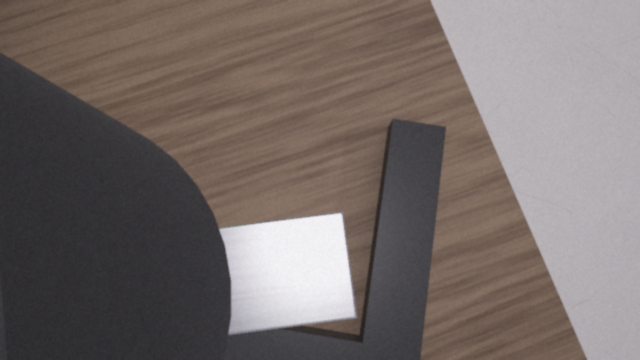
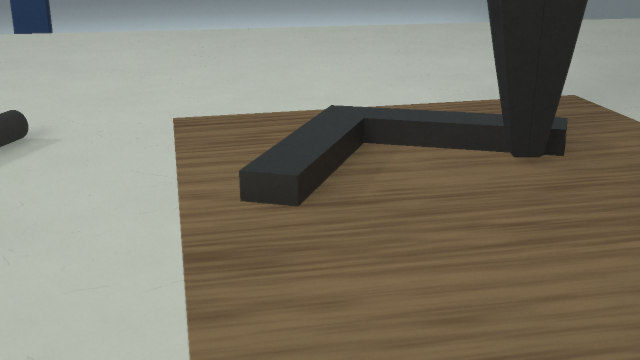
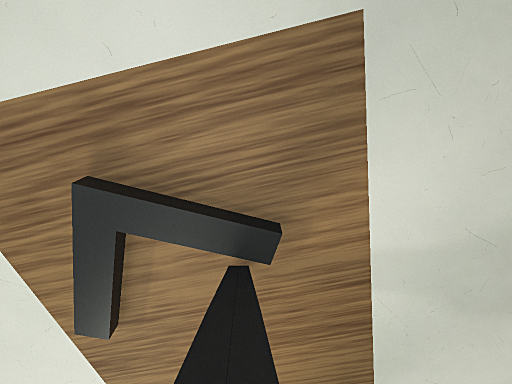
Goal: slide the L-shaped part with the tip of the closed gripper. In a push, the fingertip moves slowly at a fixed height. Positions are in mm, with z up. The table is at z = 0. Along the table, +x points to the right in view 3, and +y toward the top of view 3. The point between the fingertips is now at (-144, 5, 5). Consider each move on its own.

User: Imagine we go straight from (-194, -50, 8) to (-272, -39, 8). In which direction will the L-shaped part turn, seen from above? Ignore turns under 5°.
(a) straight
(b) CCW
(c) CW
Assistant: c

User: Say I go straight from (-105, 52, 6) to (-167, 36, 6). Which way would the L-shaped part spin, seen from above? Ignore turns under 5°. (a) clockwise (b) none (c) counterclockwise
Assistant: a

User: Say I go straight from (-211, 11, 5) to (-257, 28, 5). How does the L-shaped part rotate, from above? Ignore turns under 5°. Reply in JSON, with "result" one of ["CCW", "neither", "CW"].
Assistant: {"result": "CW"}

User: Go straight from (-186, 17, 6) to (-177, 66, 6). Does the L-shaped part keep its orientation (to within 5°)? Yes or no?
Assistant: No

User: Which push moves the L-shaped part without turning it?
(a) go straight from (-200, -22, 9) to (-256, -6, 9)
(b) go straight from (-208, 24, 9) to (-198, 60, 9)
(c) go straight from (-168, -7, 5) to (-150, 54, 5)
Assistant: (b)

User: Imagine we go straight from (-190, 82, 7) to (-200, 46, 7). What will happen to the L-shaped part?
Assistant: It slides along with almost no turn.

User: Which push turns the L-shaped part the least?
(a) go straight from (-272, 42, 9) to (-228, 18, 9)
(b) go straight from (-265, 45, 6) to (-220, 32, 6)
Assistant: (b)

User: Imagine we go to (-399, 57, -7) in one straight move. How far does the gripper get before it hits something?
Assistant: About 72 mm

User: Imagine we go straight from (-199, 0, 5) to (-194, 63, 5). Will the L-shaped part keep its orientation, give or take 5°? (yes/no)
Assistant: no

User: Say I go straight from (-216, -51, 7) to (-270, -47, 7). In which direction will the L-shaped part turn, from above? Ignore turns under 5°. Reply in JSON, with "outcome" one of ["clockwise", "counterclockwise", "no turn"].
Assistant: {"outcome": "clockwise"}

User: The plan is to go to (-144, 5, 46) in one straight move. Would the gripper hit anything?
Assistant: No
